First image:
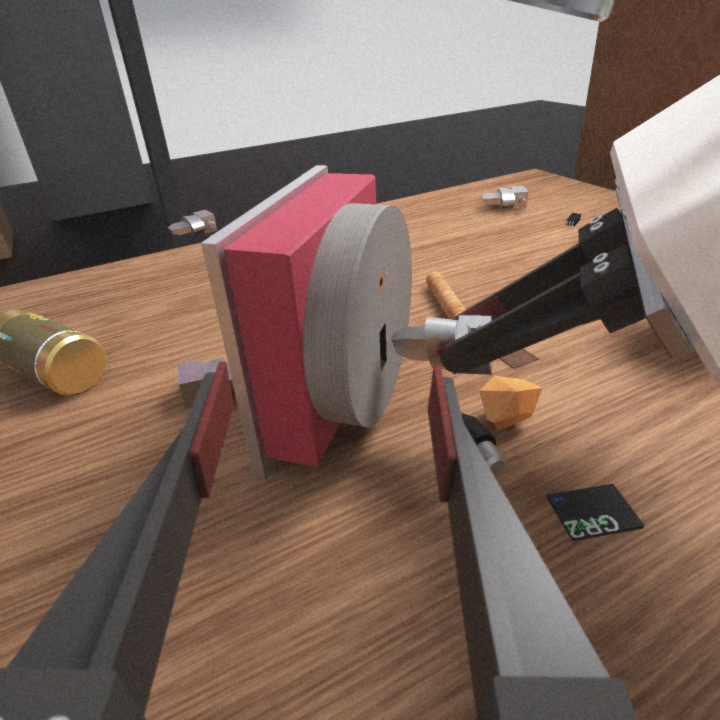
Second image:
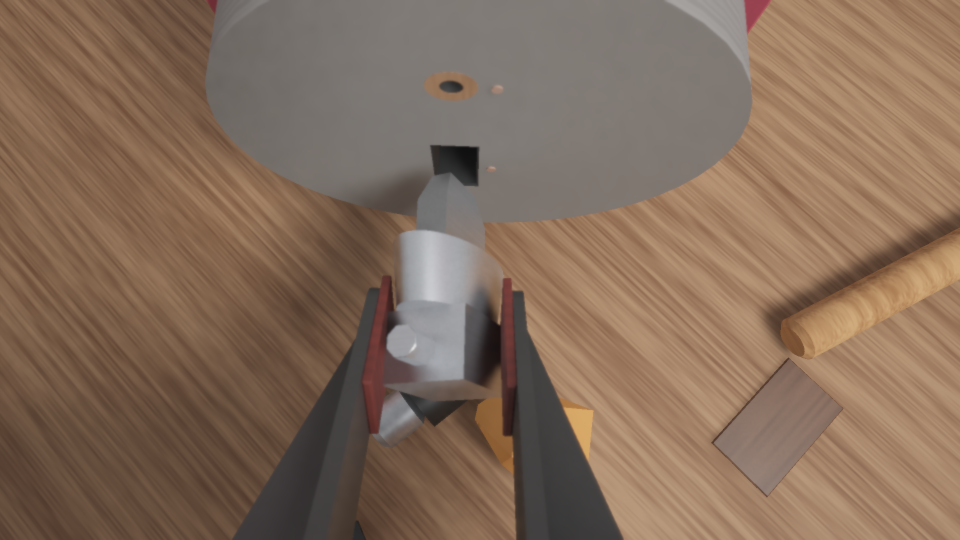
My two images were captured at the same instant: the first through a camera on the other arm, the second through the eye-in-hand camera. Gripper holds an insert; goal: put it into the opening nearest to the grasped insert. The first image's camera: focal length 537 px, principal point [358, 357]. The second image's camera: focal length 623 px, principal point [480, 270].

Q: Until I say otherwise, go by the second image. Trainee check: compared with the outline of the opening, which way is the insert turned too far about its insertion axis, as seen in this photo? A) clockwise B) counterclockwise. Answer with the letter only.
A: B

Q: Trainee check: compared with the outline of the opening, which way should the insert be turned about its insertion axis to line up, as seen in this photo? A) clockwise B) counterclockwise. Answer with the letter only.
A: A

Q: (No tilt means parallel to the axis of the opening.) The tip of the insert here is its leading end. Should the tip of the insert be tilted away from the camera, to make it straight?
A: No

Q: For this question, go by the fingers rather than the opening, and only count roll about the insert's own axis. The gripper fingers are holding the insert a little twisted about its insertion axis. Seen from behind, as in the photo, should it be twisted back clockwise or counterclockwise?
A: Clockwise

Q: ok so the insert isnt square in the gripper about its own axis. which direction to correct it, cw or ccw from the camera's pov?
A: cw

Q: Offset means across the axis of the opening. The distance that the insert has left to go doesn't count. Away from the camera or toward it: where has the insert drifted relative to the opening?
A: Toward it

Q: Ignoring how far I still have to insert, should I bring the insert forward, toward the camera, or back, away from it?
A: I should bring it back.
